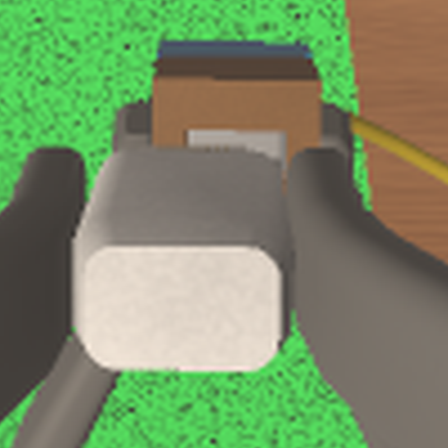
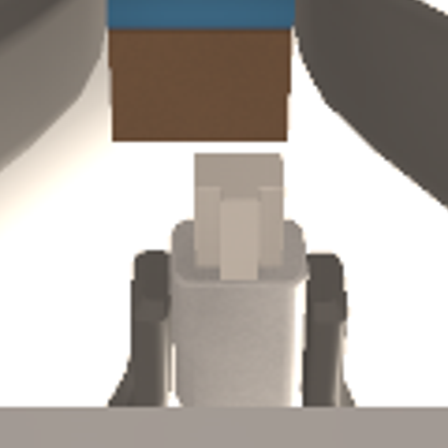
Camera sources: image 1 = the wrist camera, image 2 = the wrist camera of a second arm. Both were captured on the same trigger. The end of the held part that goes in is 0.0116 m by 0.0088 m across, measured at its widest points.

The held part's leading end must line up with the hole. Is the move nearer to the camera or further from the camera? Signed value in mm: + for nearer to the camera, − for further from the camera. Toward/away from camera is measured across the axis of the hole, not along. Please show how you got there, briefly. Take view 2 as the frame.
View 2: tip at (238, 169), hole at (200, 87)
View 1: tip at (193, 174), hole at (235, 159)
Let g be the gap along the axis, d the offset away from view 2's camera, and s the offset to the right in view 2
s ≈ 4.9 mm
In view 2 it looks 10.6 mm out along the axis: 0.76 g - 0.64 d + 0.01 s = 10.6
In view 1 it looks 1.3 mm out along the axis: 0.24 g - 0.97 d - 0.07 s = 1.3
Solving: g = 15.7 mm, d = 2.2 mm
So: 2.2

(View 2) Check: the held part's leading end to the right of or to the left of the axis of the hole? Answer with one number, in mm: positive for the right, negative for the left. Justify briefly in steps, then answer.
Tip at (238, 169), hole at (200, 87)
Gap along the axis ≈ 15.6 mm
Pushed straight in, it lands at (240, 76)
Its miss has a component of 40.5 px to the right
Scale that way ≈ 8.2 px/mm
Offset = 40.5 / 8.2 = 4.9 mm
So: 4.9
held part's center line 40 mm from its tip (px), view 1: (183, 281)
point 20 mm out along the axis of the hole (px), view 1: (239, 203)
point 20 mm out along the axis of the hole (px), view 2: (200, 205)
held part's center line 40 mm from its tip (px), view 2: (237, 365)
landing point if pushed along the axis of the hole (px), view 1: (194, 142)
